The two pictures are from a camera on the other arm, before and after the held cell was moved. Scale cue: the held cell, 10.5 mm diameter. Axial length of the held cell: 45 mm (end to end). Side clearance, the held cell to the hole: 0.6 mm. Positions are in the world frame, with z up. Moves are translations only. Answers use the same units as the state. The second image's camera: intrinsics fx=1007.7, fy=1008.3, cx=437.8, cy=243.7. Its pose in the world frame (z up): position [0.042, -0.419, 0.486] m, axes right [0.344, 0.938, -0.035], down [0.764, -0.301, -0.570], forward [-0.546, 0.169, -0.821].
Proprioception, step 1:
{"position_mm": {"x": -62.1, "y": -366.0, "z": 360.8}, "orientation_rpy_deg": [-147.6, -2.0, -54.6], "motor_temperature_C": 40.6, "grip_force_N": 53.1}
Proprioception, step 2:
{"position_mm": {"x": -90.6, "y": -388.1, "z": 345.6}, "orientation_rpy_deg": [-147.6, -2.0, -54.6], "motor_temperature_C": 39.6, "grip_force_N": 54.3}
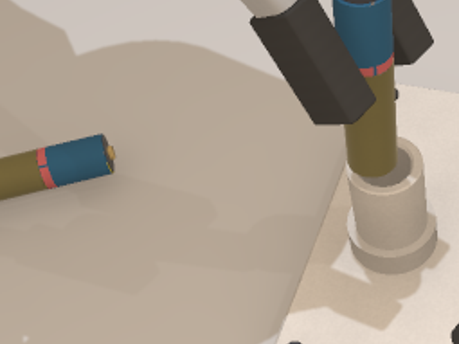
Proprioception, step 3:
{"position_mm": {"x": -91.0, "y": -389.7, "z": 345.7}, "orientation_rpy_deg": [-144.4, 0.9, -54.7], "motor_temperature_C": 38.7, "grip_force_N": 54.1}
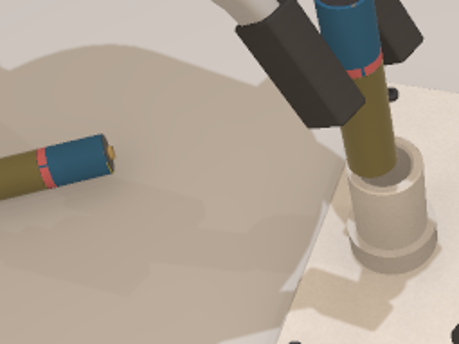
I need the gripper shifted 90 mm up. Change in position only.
{"x": 0.0, "y": 0.0, "z": 90.0}
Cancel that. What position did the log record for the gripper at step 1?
{"x": -62.1, "y": -366.0, "z": 360.8}
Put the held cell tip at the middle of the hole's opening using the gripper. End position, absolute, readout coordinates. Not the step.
{"x": -93.3, "y": -386.8, "z": 340.8}
